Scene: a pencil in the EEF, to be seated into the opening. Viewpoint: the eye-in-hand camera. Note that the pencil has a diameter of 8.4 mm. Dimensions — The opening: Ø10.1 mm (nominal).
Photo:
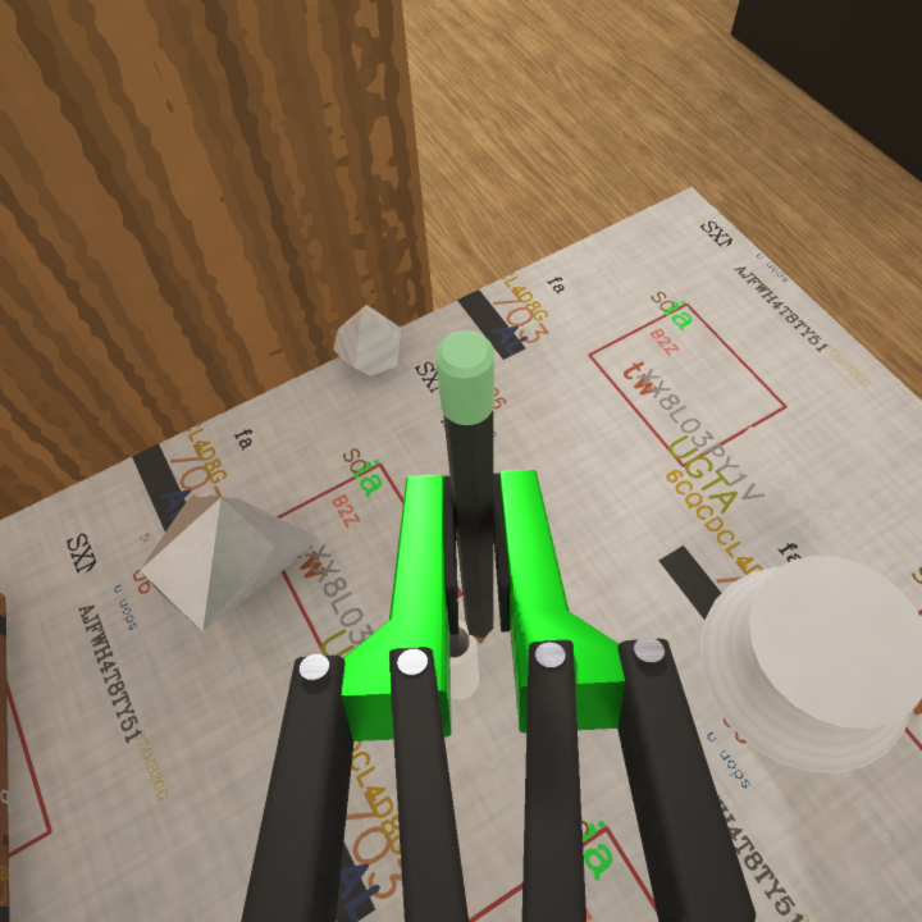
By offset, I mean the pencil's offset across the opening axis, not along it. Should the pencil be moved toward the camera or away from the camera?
away from the camera
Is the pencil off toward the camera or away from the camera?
toward the camera
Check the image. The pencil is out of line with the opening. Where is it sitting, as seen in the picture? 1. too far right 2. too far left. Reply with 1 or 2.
1
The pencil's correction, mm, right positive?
-8.2 mm
